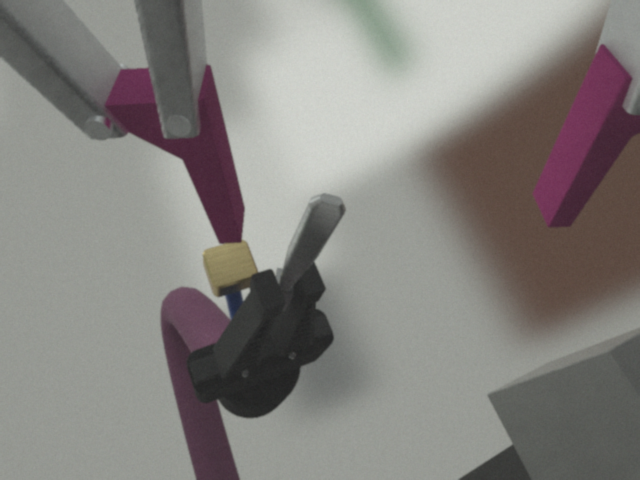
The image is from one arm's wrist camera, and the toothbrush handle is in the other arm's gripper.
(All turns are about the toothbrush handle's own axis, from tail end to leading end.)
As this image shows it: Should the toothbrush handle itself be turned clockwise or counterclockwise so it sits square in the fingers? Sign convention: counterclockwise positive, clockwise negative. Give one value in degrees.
30
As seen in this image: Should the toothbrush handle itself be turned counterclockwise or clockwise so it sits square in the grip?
Counterclockwise
